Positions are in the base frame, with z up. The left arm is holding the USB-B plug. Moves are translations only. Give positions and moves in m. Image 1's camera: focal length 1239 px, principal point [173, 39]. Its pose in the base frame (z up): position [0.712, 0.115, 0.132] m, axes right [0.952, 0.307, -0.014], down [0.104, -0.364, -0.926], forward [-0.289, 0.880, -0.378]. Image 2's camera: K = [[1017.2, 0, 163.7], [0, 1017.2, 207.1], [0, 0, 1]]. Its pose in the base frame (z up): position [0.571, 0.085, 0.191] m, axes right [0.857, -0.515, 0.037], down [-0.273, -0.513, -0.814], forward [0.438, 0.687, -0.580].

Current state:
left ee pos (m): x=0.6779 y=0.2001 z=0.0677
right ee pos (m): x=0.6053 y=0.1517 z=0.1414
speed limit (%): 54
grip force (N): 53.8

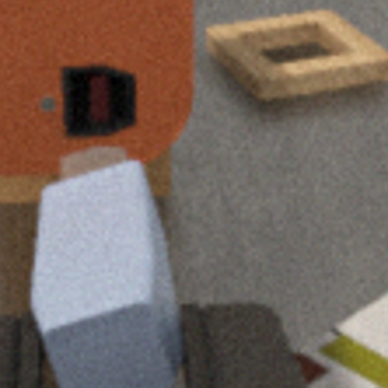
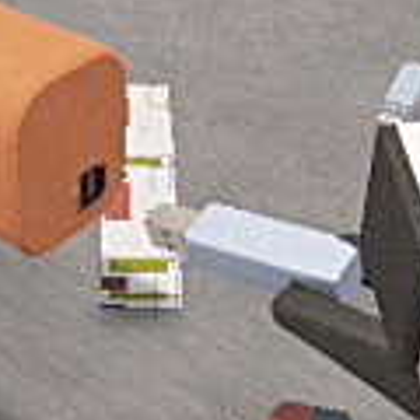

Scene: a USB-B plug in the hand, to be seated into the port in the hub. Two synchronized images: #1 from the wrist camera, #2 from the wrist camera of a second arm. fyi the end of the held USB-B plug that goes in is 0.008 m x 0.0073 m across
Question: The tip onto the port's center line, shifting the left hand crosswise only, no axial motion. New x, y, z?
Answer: x=0.6779 y=0.2001 z=0.0695
